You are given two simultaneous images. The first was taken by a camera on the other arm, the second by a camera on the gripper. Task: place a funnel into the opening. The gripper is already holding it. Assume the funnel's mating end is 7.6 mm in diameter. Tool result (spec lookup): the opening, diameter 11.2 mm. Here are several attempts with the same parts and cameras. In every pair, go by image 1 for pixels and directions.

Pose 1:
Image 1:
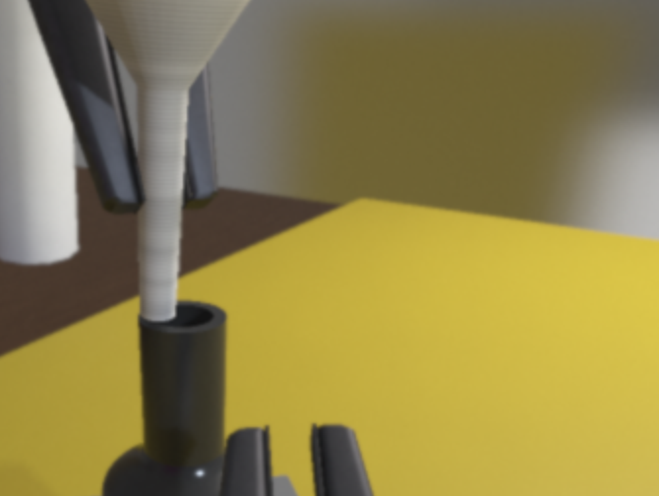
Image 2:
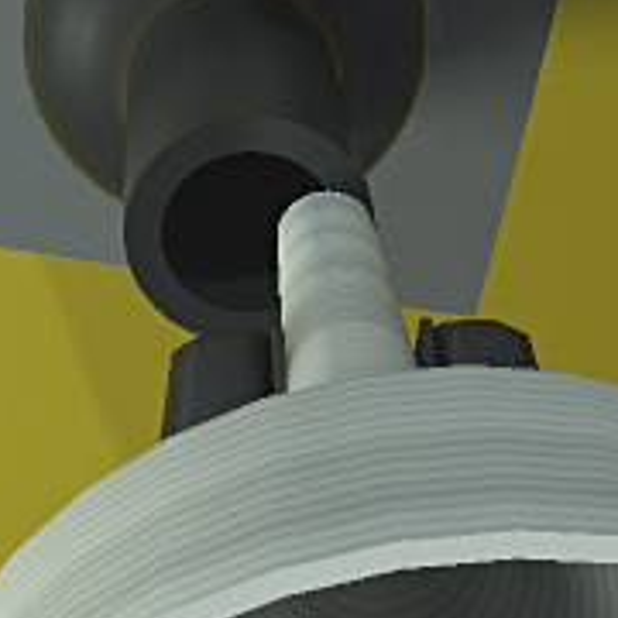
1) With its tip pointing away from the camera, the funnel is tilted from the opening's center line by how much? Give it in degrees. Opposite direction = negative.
+4
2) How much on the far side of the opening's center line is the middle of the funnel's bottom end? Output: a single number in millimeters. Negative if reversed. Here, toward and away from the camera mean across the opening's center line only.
-2
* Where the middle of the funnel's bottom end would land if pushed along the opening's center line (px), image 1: (157, 319)
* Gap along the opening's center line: 1 mm

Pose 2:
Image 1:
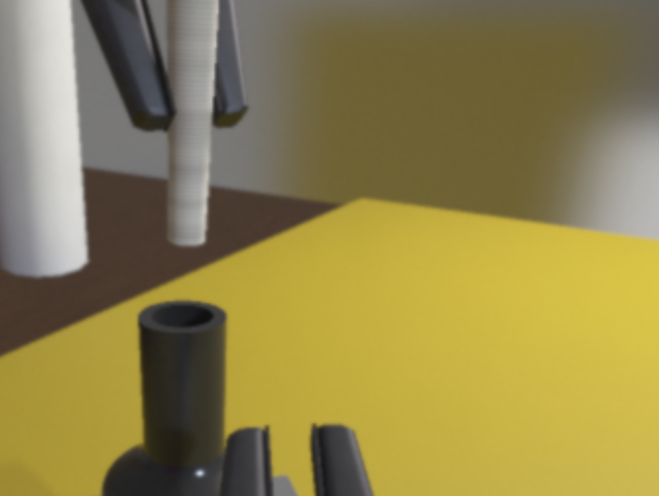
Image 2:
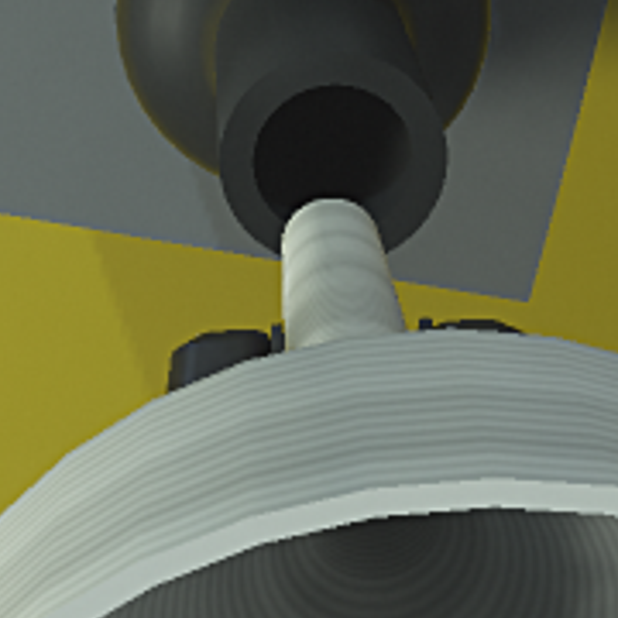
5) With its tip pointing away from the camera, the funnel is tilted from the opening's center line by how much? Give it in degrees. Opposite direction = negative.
+3
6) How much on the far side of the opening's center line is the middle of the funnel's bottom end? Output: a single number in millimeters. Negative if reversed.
+1
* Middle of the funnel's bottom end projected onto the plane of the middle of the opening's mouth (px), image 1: (187, 313)
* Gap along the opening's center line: 13 mm

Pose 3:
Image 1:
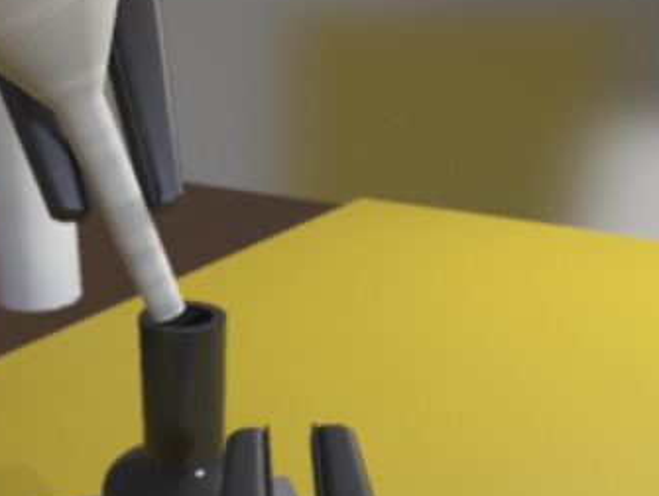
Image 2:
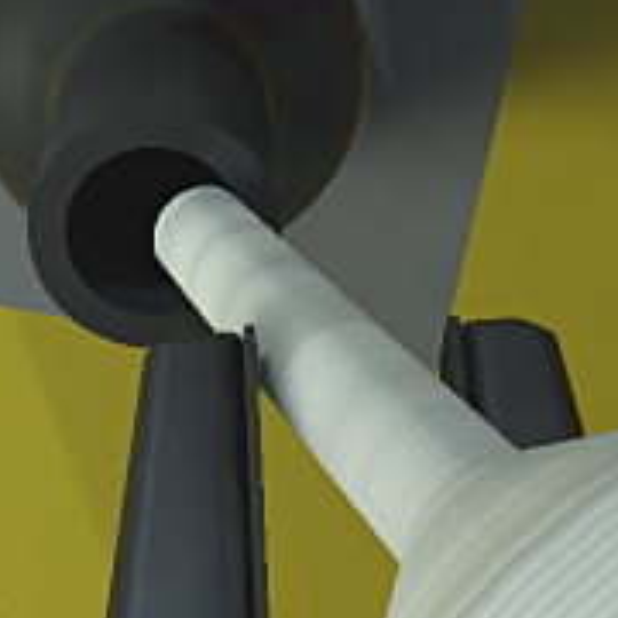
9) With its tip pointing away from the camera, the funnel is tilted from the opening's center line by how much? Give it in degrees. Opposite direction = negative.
+4
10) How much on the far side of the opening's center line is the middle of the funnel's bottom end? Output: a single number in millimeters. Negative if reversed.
-1
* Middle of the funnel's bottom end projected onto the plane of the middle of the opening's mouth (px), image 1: (167, 318)
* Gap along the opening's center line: 1 mm

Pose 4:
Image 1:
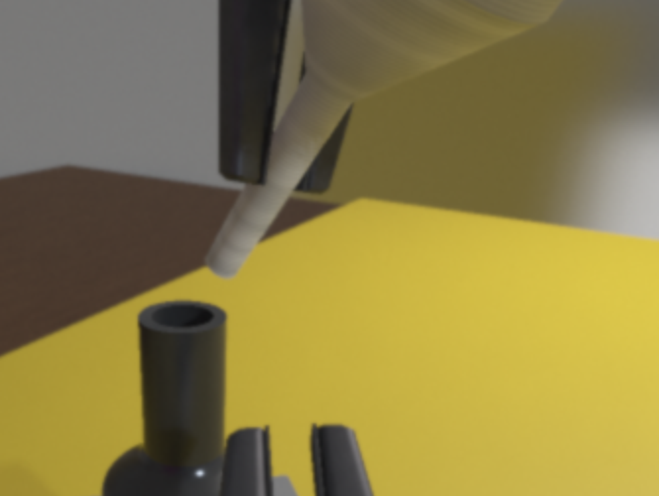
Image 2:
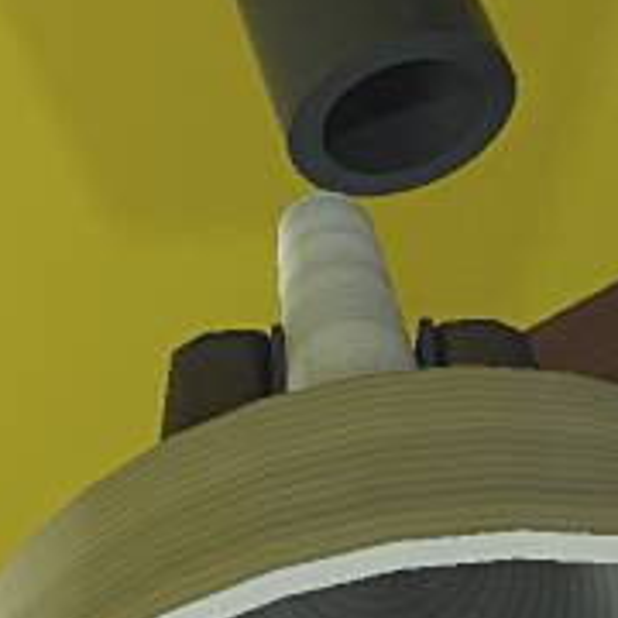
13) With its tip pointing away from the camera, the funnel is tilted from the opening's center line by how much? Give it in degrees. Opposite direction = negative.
+25
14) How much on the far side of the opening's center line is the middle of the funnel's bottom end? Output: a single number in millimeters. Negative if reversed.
+3
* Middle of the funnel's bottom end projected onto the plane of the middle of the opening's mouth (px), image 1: (220, 309)
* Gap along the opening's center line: 8 mm
